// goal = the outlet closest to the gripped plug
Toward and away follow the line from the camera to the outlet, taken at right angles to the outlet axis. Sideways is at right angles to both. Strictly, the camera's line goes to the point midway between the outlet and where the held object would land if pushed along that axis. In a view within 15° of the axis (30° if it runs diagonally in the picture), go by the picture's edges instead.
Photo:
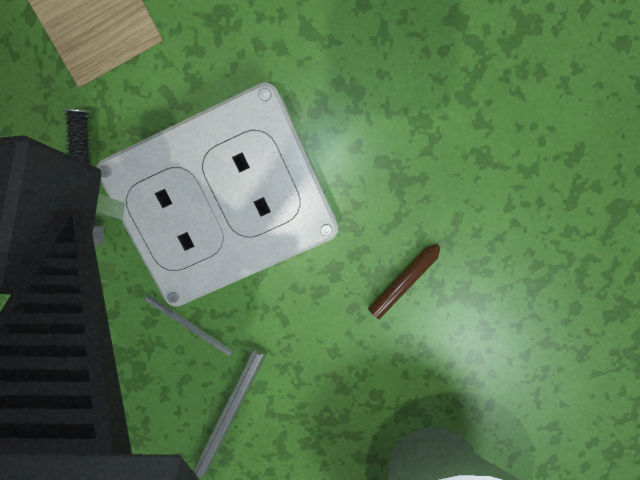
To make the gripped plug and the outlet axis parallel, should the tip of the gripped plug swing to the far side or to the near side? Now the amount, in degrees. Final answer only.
far side, 7°
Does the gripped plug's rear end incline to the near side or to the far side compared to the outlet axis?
far side
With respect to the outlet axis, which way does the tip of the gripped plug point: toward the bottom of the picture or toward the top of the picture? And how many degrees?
down, 27°
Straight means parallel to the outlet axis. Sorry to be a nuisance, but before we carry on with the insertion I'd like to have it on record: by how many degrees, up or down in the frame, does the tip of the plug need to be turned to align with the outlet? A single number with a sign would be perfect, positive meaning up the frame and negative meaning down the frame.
+27°
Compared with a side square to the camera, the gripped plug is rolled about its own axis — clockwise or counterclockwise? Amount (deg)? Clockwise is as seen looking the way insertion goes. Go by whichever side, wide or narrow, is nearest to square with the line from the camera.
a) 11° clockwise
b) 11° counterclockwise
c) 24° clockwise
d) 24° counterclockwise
b
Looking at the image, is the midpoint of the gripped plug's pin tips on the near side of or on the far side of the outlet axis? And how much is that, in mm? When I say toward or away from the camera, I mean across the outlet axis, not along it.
far side, 4.8 mm
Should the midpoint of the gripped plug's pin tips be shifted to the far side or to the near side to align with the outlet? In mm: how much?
near side, 4.8 mm
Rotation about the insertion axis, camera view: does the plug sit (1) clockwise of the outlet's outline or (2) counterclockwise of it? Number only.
1
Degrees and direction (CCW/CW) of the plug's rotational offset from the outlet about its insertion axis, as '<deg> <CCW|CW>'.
24 CW
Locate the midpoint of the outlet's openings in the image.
[174, 220]
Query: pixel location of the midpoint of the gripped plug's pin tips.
[116, 242]
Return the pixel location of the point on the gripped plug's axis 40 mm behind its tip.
[8, 215]
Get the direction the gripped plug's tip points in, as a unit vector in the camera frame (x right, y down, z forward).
[0.29, 0.19, 0.94]
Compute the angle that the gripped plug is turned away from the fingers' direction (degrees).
61°
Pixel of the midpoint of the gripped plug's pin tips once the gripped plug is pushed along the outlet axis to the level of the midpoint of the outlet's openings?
[164, 221]
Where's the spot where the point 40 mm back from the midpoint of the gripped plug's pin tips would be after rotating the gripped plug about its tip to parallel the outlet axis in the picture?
[45, 272]
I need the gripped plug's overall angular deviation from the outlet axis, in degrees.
28°
